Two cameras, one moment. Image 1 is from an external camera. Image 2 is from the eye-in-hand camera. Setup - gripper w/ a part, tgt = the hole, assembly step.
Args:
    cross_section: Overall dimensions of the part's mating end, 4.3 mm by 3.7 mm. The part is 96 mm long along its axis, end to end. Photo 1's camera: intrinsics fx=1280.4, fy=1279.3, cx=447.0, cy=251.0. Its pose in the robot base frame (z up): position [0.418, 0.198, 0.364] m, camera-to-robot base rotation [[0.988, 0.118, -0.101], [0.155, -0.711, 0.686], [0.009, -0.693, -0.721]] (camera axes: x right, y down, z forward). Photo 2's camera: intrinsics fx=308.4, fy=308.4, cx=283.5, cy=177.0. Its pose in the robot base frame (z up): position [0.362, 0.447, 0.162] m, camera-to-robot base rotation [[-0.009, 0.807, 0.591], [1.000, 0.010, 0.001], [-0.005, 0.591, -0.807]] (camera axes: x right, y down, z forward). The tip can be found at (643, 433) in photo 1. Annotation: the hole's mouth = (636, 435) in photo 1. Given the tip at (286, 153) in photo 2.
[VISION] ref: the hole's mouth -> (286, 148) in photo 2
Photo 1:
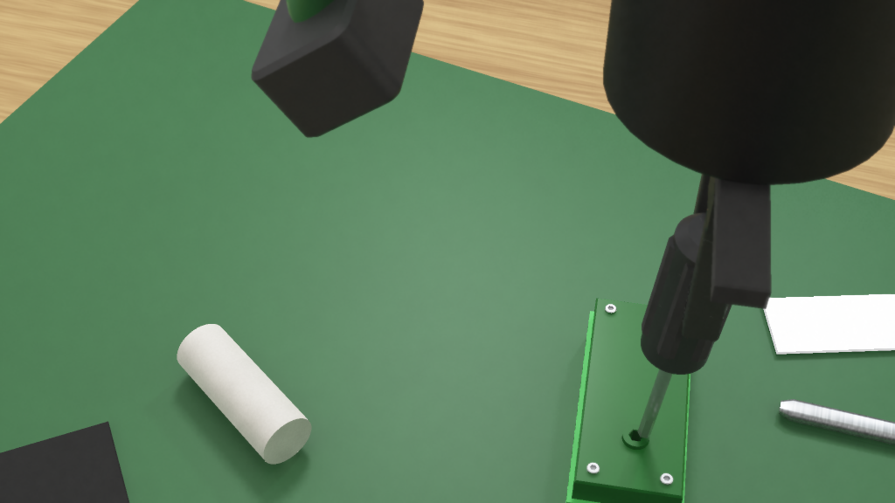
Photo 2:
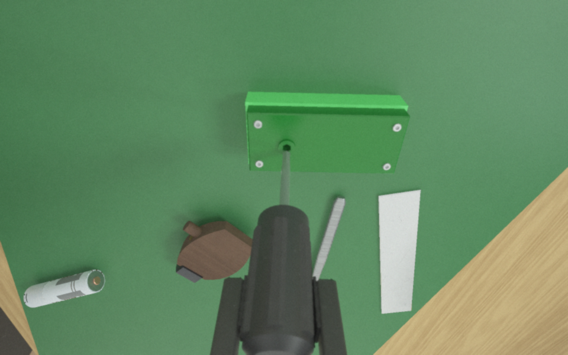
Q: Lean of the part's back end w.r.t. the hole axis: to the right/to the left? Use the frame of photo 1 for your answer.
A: Right

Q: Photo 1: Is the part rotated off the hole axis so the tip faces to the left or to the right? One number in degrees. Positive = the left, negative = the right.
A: +5

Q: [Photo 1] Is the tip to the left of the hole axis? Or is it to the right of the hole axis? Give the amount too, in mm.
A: 2.3 mm right

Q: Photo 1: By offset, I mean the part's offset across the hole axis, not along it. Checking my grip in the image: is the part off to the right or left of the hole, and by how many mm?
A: Right, 2.3 mm

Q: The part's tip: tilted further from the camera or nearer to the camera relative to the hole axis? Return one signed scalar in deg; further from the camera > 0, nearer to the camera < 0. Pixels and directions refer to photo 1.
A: +1

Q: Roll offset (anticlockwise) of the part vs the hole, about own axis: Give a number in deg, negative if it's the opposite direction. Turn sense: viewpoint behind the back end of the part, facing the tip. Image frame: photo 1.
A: 0

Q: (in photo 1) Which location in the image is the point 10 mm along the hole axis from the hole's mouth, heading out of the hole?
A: (639, 416)

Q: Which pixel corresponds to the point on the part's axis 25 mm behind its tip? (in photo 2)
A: (284, 186)

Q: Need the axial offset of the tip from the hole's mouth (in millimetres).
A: 1.8

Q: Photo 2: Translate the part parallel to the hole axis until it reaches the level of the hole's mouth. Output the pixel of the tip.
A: (286, 152)

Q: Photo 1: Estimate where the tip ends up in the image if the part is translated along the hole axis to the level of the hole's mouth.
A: (643, 436)

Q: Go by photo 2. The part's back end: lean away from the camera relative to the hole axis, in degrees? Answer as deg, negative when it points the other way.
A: +5
